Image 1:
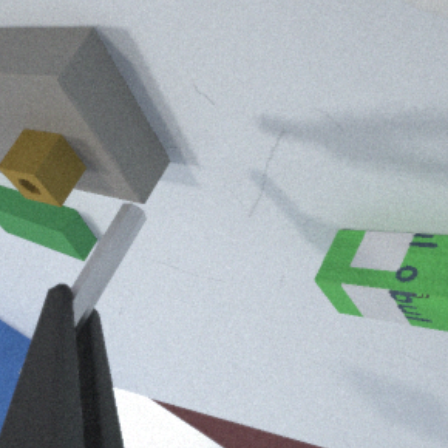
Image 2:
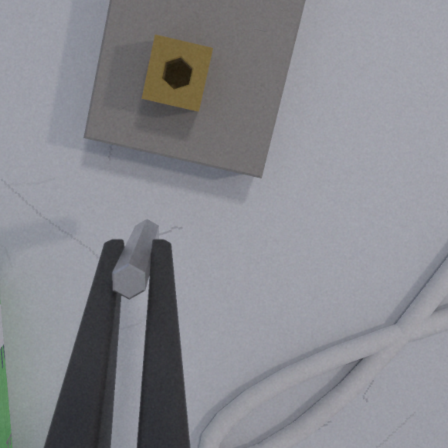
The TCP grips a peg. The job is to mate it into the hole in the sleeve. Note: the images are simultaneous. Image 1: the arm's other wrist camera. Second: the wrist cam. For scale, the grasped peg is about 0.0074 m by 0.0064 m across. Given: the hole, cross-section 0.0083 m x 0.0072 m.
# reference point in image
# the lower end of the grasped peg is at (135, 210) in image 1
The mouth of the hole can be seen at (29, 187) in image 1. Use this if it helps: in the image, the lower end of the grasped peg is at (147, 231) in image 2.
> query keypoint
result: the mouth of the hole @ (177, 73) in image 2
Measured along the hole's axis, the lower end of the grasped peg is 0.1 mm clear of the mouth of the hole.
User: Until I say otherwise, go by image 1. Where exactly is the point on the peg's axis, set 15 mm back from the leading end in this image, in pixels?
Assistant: (107, 257)

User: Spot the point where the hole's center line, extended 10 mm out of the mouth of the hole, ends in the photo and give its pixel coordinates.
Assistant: (11, 213)

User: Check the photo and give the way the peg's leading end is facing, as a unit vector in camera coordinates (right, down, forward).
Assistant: [0.49, -0.83, 0.27]

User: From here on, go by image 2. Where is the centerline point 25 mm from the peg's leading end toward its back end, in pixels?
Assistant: (139, 252)

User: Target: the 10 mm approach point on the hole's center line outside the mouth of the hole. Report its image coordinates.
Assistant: (176, 71)

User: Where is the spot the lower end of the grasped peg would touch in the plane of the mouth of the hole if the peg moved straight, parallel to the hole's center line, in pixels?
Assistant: (147, 231)

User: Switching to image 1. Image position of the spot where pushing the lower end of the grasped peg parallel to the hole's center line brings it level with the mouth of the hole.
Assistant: (136, 209)

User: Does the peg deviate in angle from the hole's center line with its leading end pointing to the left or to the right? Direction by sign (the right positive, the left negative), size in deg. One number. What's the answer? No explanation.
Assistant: 0

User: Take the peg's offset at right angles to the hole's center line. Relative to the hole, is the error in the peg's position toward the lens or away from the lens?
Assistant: Toward the lens

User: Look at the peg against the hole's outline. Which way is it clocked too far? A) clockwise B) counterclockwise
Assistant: B

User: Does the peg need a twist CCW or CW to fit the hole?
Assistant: It needs a 13° twist CW.

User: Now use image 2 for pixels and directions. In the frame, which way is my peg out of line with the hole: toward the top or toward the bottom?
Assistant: bottom

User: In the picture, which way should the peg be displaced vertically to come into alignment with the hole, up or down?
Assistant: Up
